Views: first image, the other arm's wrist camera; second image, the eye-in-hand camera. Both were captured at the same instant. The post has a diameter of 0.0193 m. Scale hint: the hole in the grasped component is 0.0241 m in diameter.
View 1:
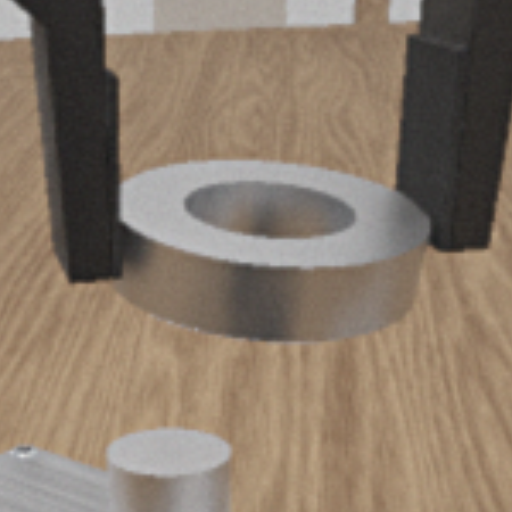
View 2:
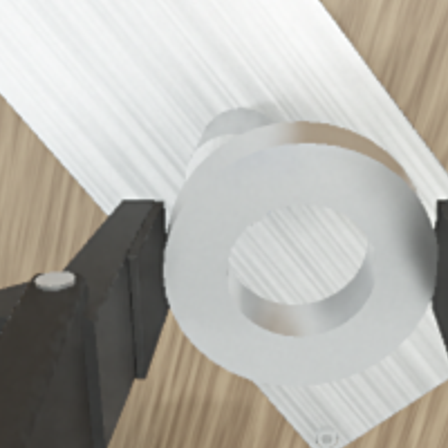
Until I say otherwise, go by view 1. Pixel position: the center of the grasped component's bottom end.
[259, 280]
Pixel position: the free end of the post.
[168, 451]
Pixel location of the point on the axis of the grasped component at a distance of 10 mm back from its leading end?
[268, 212]
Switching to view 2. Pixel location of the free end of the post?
[233, 182]
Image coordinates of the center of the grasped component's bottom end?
[297, 243]
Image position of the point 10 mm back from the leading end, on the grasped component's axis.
[301, 271]
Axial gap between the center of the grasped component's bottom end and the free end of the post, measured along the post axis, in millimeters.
26.6 mm
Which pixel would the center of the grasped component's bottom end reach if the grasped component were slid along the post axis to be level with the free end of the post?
[297, 198]
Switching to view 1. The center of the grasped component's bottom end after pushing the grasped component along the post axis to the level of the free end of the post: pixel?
[253, 452]
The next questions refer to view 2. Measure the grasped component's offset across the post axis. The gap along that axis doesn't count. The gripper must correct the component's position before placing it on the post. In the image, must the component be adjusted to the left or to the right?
To the left
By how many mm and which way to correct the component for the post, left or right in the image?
13.0 mm left
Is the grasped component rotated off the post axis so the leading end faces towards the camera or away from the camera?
Towards
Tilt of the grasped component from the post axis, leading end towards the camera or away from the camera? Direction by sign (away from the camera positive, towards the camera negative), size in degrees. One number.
-6
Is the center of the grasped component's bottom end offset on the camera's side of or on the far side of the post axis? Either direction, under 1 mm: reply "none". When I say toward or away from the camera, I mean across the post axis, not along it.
Far side
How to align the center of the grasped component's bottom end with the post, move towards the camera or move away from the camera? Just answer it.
Towards
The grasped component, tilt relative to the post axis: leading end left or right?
Left
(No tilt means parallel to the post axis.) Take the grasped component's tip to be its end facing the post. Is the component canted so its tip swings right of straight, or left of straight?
Left
